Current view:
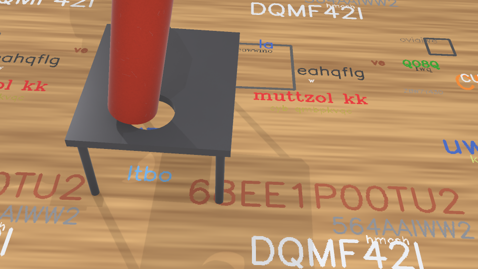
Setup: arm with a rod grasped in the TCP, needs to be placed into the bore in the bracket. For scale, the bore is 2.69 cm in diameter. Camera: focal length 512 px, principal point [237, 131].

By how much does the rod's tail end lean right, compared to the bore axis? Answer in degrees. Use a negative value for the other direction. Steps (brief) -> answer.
Lower end at [132, 108]
50 mm back along its center line: [139, 35]
If it were straight, that would be at [120, 33]
The difference has a component of 18.5 px right
At about 2.19 px/mm, that's 18.5 / 2.19 = 8.4 mm
Its tail end leans asin(8.4 / 50) = 10° that way, so its lower end points left
So: 10
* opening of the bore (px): [150, 111]
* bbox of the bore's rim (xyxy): [124, 93, 175, 129]
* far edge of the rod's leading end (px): [130, 93]
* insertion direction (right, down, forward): [-0.04, 0.66, 0.75]
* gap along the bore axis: 2.1 mm
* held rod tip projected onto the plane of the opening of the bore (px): [133, 111]
